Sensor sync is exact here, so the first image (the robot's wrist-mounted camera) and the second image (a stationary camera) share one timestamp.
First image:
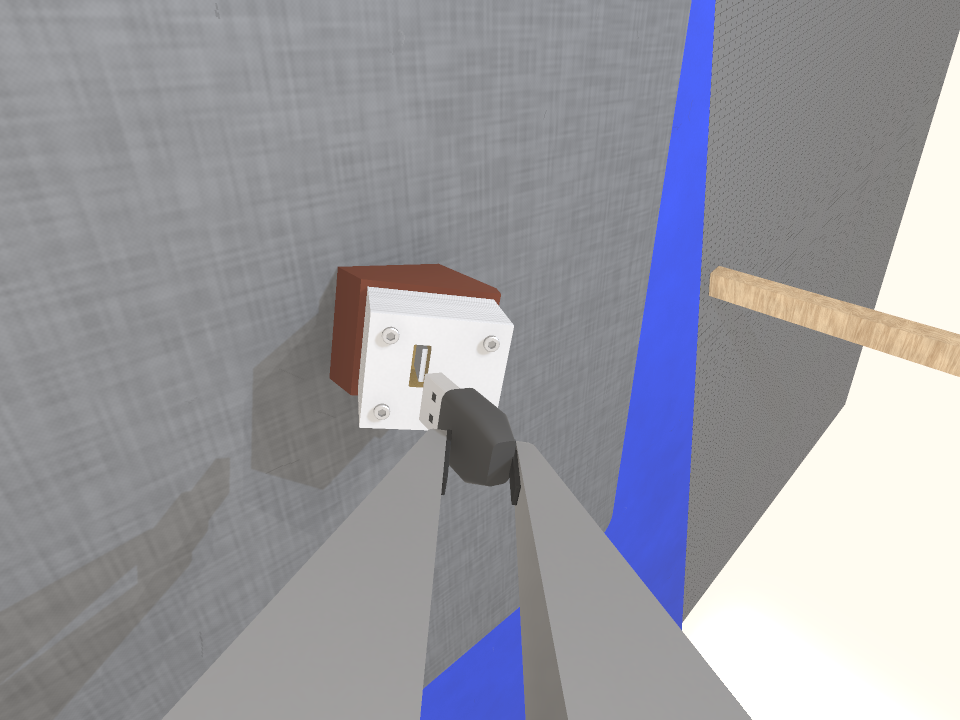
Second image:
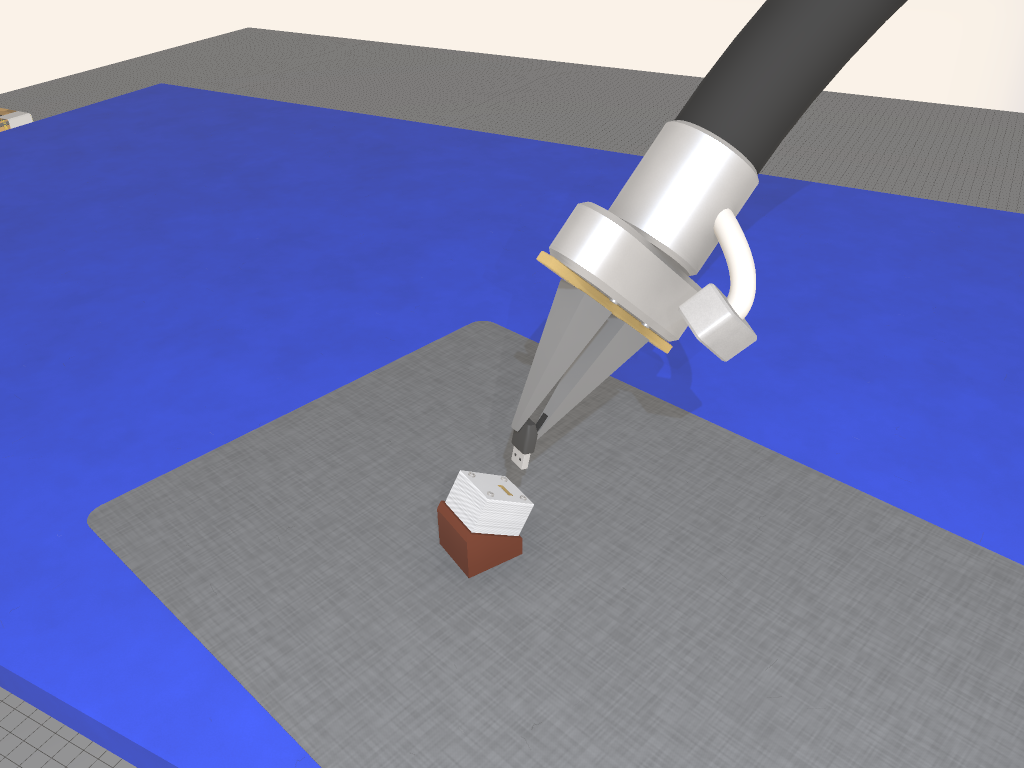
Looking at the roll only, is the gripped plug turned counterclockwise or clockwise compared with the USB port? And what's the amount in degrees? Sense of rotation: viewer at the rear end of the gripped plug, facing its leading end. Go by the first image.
0 degrees
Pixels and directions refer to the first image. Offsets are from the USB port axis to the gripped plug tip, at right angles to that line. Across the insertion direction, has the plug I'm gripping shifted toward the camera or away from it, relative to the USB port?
It has shifted toward the camera.
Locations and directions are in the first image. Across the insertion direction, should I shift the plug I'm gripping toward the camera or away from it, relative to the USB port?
I should shift it away from the camera.
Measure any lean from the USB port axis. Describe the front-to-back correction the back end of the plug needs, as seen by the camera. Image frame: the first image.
Leaning toward the camera
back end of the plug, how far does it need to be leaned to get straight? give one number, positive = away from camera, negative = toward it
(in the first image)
-6°
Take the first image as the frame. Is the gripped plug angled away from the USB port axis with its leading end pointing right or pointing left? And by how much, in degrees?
left, 18 degrees
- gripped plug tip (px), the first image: [430, 396]
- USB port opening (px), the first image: [420, 366]
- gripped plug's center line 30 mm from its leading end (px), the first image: [499, 462]
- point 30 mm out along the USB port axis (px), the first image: [436, 422]
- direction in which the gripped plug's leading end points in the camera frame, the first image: [-0.52, -0.37, 0.77]
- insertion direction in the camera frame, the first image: [-0.21, -0.39, 0.90]
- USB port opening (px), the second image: [505, 490]
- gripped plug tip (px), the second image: [519, 464]
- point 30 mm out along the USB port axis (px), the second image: [525, 448]
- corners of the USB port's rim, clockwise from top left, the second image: [497, 484], [502, 485], [513, 495], [507, 495]
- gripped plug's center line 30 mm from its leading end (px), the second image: [527, 422]
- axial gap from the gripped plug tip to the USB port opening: 19.4 mm
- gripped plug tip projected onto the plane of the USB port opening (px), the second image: [506, 491]
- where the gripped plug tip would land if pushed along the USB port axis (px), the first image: [420, 363]
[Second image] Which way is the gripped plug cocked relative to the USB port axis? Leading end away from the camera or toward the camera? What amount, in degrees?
away, 15 degrees
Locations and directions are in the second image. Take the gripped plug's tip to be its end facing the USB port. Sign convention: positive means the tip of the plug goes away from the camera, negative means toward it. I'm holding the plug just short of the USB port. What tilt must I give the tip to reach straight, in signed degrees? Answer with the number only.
-15
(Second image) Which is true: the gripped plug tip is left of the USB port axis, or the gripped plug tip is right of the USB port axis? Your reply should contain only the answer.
right
